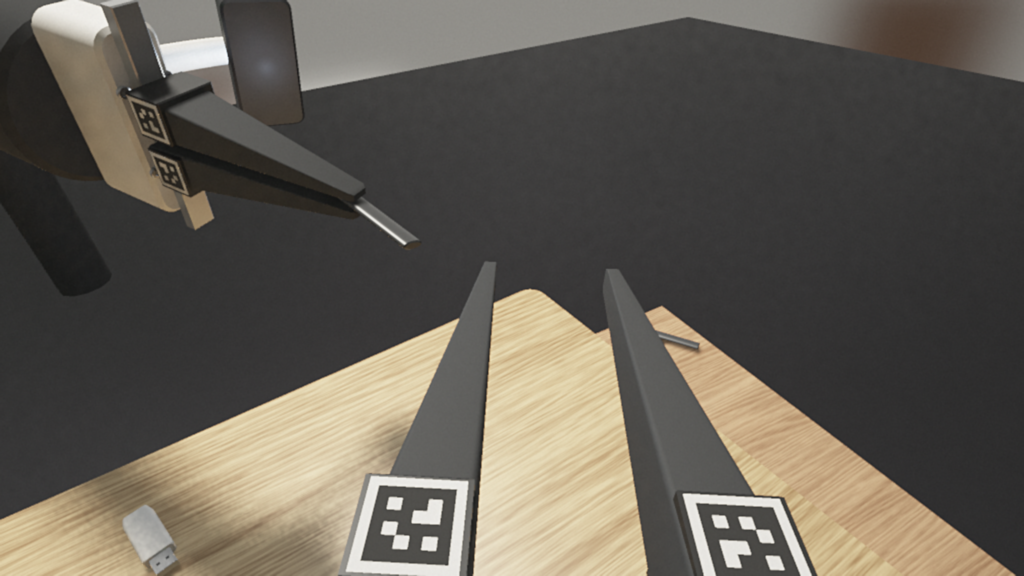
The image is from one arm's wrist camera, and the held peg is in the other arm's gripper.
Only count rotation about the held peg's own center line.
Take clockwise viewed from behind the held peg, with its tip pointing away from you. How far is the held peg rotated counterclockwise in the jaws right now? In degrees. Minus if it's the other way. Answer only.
20.0
